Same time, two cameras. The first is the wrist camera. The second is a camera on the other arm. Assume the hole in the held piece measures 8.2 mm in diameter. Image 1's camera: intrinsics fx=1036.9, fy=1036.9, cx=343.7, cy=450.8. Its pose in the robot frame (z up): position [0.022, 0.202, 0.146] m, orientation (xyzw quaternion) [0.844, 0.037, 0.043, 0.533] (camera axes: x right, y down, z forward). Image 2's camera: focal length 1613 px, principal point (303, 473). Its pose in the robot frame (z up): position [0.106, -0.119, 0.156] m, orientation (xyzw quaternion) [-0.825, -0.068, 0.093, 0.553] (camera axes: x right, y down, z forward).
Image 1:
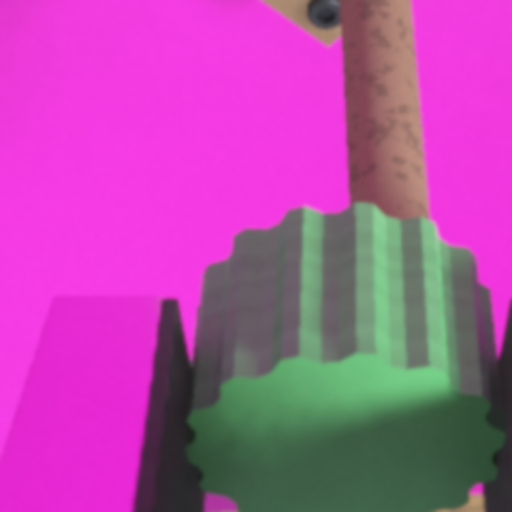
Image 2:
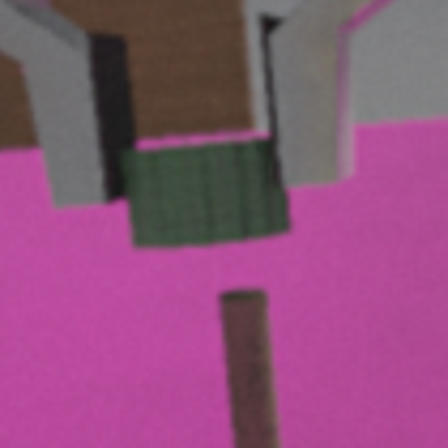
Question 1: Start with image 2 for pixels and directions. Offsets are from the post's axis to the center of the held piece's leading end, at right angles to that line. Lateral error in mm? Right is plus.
-4.0 mm
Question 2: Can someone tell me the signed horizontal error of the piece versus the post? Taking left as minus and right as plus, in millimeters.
-4.0 mm
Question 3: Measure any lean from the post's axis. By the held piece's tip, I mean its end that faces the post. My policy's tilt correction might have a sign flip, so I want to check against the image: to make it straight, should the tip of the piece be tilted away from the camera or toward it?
The tip should be tilted away from the camera.
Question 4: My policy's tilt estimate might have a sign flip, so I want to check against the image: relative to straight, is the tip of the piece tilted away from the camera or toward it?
The tip is tilted toward the camera.
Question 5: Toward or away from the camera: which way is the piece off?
Away from the camera
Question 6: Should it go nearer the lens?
Yes
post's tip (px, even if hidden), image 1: (392, 267)
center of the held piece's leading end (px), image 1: (344, 312)
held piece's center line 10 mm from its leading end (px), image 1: (344, 403)
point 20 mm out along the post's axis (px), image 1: (404, 456)
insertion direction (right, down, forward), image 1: [-0.03, -0.90, 0.43]
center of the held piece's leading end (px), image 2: (212, 239)
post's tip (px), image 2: (242, 293)
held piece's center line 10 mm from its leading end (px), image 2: (205, 176)
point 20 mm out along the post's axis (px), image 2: (230, 168)
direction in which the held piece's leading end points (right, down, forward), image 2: [0.09, 0.97, 0.22]
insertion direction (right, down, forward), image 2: [0.08, 0.93, 0.37]
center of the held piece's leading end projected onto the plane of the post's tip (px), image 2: (216, 287)
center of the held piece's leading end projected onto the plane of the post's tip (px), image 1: (341, 239)
